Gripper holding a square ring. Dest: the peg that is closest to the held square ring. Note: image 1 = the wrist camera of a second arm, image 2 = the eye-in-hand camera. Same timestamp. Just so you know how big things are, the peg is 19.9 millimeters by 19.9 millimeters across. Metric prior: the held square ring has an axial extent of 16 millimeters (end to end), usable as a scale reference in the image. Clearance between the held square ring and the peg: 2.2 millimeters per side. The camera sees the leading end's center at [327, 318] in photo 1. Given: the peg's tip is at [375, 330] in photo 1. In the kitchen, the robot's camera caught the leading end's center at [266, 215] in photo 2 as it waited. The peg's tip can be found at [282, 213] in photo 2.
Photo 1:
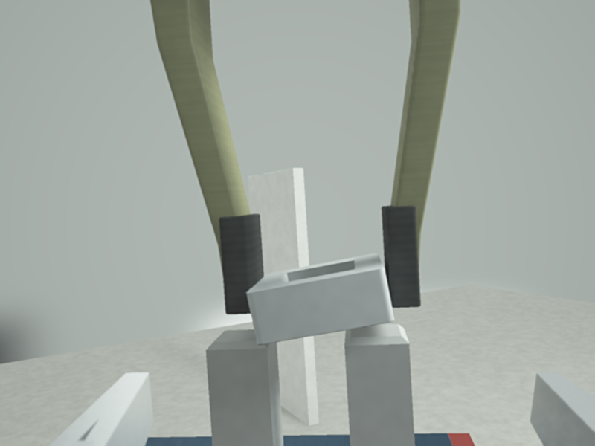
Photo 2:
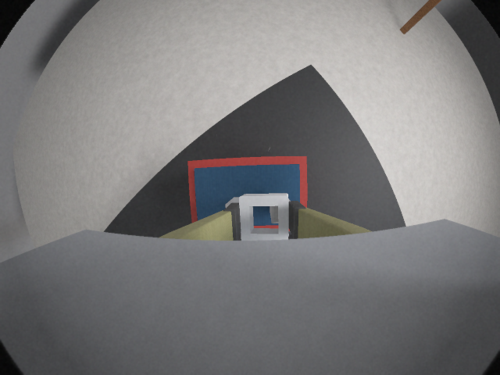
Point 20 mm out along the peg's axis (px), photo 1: [371, 269]
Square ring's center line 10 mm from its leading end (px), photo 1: [321, 288]
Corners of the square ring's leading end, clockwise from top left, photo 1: [275, 315], [385, 295], [394, 321], [255, 346]
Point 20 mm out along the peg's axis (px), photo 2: [284, 219]
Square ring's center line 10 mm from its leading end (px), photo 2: [264, 218]
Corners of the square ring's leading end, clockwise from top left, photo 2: [243, 193], [288, 193], [288, 236], [245, 236]
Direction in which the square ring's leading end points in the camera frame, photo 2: [0.19, -0.12, 0.97]
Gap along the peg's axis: 4.7 mm
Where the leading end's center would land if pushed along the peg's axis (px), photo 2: [266, 214]
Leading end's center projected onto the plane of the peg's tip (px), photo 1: [328, 332]
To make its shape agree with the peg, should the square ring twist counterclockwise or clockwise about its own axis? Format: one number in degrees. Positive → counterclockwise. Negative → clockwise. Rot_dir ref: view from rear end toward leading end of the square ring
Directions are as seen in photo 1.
-0.4
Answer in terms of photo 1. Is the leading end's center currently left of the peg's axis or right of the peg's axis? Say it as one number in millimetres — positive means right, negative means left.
-15.3
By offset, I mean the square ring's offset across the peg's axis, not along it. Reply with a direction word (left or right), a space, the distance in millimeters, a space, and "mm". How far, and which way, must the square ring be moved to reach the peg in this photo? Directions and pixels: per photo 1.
right 15.3 mm
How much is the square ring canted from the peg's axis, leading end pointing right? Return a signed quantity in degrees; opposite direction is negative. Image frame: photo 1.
7.8
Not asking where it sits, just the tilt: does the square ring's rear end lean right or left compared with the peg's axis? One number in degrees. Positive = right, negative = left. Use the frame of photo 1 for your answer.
-7.8
